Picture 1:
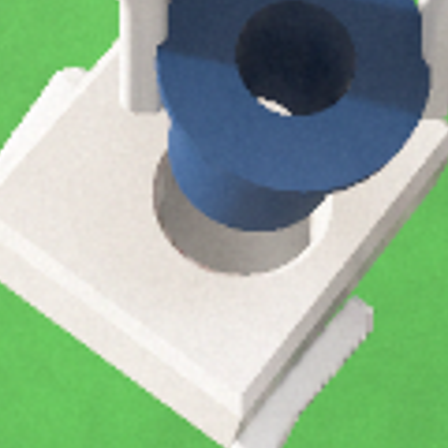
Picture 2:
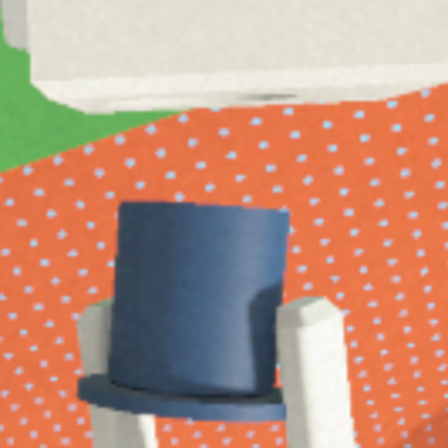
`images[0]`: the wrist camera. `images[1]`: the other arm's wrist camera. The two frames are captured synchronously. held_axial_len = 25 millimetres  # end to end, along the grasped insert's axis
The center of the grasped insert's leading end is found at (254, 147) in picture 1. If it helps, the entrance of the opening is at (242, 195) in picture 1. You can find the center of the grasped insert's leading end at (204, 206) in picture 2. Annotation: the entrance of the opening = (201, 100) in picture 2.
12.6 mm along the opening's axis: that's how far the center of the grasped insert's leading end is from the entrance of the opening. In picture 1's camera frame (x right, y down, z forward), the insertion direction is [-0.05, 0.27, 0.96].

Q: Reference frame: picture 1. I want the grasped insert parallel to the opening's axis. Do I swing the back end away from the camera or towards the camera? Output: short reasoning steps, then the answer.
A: If it were straight, the grasped insert would be seen about 29° from end-on
It's seen about 24° from end-on
Its back end leans 29 - 24 = 5° towards the camera, so its leading end points away from the camera
Final answer: away

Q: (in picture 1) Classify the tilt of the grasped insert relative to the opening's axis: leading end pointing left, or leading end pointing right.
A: left

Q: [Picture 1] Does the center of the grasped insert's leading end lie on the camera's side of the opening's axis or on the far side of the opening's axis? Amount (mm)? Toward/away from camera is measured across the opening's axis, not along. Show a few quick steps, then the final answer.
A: Picture 1: leading end at (254, 147), opening at (242, 195)
Picture 2: leading end at (204, 206), opening at (201, 100)
Let g be the gap along the axis, d the offset away from picture 1's camera, and s the offset to the right in picture 1
s ≈ 0.0 mm
In picture 1 it looks 5.8 mm out along the axis: 0.46 g + 0.89 d = 5.8
In picture 2 it looks 12.6 mm out along the axis: 1.0 g + 0.04 d + 0.01 s = 12.6
Solving: g = 12.6 mm, d = 0.0 mm
Final answer: 0.0 mm
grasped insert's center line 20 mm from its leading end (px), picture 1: (287, 76)
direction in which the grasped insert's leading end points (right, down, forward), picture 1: [-0.09, 0.15, 0.98]
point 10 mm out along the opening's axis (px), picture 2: (203, 184)
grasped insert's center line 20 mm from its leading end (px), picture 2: (191, 367)
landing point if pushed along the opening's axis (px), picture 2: (202, 100)
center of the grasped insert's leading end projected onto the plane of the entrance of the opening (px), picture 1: (242, 195)
